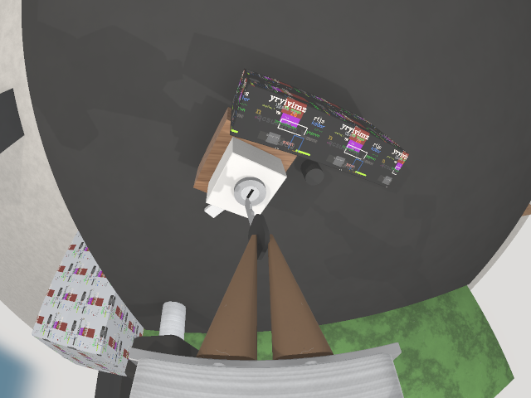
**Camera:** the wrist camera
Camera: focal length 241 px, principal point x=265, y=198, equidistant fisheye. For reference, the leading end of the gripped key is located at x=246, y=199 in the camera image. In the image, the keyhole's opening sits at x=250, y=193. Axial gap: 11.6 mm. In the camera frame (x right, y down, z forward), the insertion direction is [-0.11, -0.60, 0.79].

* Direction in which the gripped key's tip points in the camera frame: [-0.25, -0.66, 0.71]
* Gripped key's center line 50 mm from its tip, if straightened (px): x=251, y=248
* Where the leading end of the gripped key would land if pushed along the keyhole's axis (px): x=246, y=190
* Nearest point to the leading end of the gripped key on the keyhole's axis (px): x=251, y=202

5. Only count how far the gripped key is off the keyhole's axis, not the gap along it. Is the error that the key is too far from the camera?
No

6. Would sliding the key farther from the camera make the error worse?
No

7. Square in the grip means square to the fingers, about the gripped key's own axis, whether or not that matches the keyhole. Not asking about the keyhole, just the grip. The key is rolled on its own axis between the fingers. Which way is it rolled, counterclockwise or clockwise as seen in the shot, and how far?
Clockwise, 19°

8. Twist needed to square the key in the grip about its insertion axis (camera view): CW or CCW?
CCW

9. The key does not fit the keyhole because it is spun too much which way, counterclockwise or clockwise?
counterclockwise

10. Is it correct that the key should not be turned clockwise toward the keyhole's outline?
No

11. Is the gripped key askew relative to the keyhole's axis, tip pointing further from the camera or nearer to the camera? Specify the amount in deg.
Nearer, 6°

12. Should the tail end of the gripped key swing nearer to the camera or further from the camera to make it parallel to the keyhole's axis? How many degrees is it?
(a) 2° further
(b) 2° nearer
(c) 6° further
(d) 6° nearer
d
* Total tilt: 10°
